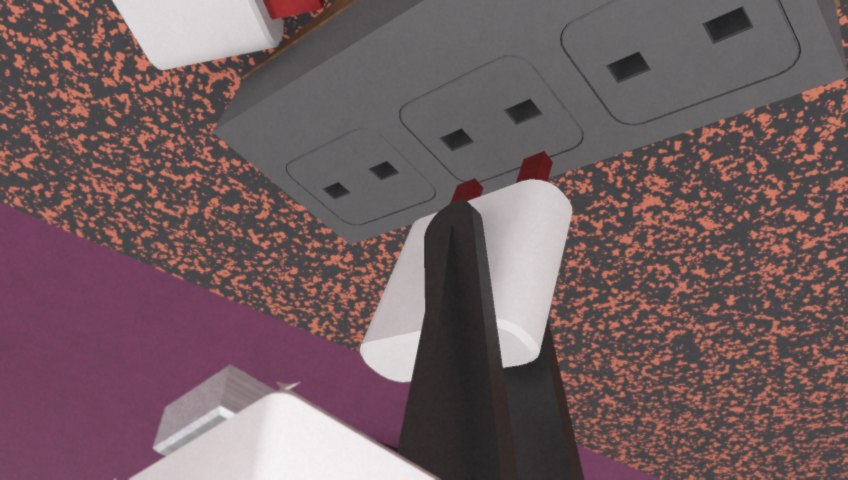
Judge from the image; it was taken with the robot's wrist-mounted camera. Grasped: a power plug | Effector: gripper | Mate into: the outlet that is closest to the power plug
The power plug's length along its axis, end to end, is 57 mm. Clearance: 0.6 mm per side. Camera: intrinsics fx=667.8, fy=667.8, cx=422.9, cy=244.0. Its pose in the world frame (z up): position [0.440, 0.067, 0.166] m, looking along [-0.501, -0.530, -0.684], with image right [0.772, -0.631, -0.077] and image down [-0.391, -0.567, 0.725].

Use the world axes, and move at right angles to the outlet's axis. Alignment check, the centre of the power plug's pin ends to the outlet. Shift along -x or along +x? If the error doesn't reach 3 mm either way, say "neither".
neither

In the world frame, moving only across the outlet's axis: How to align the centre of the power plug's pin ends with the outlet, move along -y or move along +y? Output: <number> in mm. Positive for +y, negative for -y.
7.6

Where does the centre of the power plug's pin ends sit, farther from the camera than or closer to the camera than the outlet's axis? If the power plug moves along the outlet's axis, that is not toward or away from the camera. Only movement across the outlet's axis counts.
Farther

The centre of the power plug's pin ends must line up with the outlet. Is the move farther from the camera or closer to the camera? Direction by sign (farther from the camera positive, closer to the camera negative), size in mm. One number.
-4.0

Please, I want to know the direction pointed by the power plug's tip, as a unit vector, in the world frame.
[0.22, -0.09, -0.97]

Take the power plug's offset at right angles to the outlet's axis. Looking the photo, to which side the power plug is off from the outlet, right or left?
Right

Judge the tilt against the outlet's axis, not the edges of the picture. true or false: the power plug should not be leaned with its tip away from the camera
true

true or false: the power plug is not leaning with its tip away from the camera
false

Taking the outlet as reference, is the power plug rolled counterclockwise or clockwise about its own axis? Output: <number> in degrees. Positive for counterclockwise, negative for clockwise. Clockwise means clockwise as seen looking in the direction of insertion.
1

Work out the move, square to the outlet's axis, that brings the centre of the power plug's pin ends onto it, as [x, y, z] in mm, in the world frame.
[-1.8, 7.6, -0.4]
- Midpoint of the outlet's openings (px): [488, 126]
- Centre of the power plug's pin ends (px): [503, 172]
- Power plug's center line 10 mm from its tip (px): [494, 199]
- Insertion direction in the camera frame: [0.24, -0.79, 0.56]
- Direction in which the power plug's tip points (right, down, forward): [0.30, -0.74, 0.60]
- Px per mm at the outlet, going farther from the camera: 2.7
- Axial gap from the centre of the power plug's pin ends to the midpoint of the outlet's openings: 10.9 mm
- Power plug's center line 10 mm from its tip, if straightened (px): [496, 201]
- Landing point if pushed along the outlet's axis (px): [510, 143]
